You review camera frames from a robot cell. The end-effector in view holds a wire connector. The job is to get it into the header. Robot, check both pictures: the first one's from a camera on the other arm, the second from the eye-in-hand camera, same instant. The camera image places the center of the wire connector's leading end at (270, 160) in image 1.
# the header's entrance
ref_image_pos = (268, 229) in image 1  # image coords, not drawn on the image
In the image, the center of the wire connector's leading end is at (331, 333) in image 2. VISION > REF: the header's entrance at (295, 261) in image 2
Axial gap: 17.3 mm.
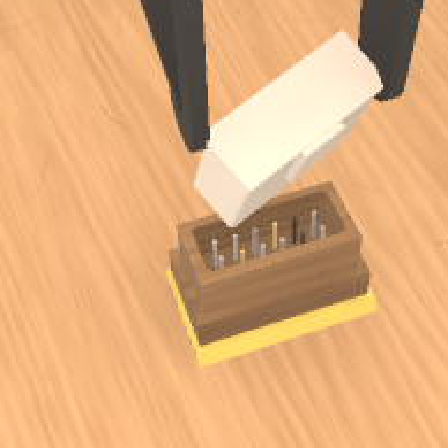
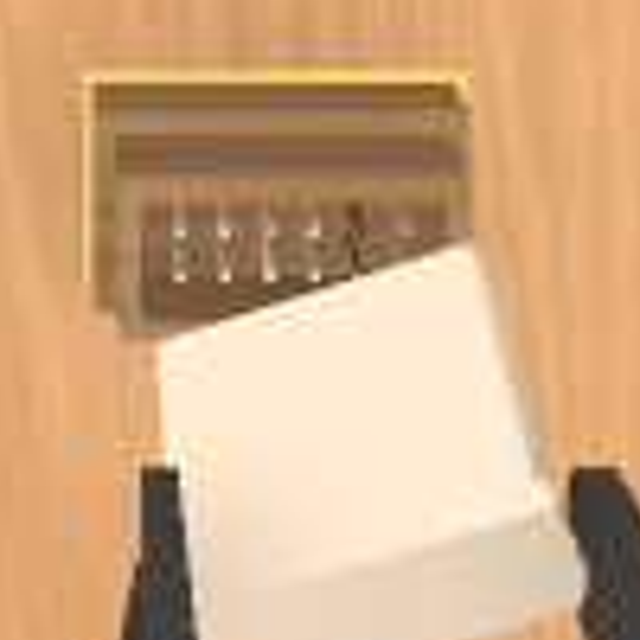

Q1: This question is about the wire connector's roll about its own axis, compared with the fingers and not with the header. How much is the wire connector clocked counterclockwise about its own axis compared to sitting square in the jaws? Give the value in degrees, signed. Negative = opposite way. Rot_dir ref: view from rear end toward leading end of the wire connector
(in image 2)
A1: 22
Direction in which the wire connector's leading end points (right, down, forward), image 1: [-0.17, 0.25, 0.95]
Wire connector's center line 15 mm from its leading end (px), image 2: (362, 501)
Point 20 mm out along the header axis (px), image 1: (269, 159)
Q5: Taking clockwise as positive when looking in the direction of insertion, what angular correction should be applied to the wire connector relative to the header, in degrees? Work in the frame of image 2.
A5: 23°
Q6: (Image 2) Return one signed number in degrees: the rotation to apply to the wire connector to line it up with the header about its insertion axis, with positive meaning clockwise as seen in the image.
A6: 23
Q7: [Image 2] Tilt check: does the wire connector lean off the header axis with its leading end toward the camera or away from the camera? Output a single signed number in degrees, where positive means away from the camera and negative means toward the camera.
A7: -24
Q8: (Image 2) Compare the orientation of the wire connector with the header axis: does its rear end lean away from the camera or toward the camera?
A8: Away
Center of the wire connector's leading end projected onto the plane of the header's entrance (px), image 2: (305, 240)
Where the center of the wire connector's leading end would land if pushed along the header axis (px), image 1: (270, 220)
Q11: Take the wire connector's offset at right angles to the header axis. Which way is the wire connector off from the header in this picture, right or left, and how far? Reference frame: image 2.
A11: Right, 1 mm
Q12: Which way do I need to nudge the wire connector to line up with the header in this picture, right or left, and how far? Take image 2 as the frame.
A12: Left, 1 mm
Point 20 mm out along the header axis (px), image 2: (323, 373)
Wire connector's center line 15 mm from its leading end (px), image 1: (286, 129)
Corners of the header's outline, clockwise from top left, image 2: (140, 201), (449, 201), (449, 322), (140, 322)
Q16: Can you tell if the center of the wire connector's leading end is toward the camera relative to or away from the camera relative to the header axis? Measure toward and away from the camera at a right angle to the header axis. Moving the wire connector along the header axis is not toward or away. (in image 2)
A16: Toward
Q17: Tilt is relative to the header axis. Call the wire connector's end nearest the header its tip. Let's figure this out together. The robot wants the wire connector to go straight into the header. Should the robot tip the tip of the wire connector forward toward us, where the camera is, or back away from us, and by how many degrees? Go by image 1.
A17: Forward toward us, 22 degrees.
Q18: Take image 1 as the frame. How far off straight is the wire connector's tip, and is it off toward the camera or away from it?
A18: 22°, away from the camera
